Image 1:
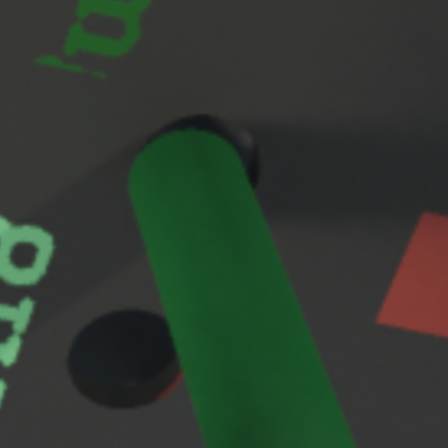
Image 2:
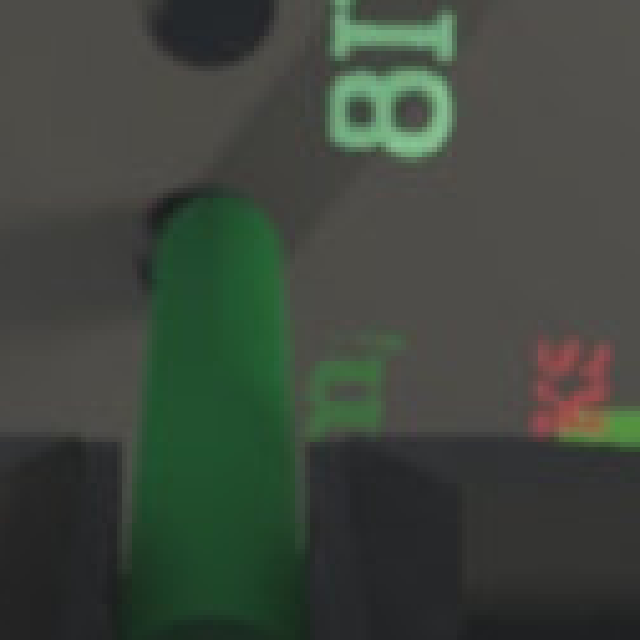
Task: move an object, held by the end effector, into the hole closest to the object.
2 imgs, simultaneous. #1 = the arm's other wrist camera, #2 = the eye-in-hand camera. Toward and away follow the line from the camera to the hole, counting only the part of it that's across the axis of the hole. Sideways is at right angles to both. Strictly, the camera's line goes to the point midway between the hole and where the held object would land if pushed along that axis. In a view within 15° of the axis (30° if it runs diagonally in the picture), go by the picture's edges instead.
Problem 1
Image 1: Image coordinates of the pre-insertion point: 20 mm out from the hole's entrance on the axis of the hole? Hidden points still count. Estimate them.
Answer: (255, 337)

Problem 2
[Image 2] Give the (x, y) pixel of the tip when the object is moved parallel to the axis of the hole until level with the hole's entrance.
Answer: (219, 249)

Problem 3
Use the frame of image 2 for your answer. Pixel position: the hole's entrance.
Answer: (202, 250)

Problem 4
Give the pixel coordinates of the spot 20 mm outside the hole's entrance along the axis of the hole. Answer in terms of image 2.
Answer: (200, 354)

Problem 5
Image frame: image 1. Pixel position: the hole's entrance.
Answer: (197, 170)

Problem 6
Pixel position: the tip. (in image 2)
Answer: (219, 256)

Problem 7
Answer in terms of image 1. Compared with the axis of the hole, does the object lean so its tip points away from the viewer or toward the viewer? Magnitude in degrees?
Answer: 0 deg

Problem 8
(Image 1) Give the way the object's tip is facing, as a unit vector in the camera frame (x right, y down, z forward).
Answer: [-0.01, -0.46, 0.89]

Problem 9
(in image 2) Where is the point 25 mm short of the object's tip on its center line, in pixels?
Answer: (217, 396)

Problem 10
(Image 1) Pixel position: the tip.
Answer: (185, 180)

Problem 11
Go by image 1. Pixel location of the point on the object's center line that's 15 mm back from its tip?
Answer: (228, 303)

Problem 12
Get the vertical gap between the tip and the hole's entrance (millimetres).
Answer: 2

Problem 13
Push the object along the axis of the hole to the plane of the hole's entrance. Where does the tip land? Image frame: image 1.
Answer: (181, 168)

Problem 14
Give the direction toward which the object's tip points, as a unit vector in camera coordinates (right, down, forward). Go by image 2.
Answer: [0.01, -0.12, 0.99]

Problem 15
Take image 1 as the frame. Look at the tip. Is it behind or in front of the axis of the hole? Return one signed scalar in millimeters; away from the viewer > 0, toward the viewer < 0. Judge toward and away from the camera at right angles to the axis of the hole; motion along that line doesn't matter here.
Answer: 0

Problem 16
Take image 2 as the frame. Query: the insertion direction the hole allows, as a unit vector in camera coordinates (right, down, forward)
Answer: [0.00, -0.12, 0.99]

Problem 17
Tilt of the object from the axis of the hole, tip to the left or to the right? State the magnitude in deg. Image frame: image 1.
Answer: 0 deg

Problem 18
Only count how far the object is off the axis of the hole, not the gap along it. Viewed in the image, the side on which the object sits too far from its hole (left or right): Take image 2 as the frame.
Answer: Right
